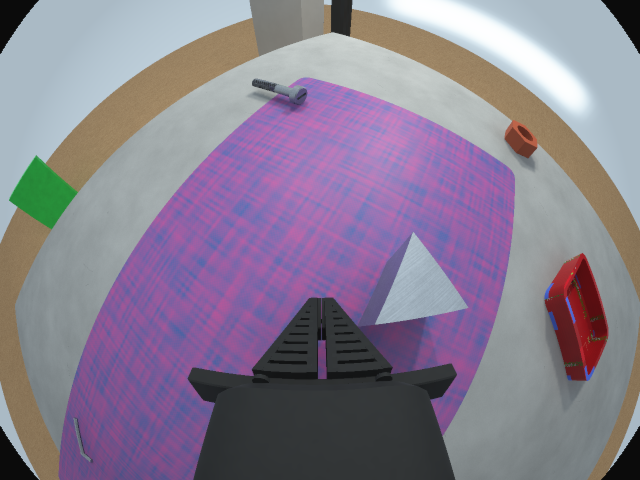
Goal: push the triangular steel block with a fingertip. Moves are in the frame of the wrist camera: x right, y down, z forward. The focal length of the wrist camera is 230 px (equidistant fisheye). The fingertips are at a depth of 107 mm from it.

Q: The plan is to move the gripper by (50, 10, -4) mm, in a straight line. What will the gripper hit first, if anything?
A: The triangular steel block

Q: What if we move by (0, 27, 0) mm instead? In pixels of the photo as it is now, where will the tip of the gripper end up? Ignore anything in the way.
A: (321, 354)

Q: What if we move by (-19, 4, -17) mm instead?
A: (275, 323)

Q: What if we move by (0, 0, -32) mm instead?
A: (321, 328)
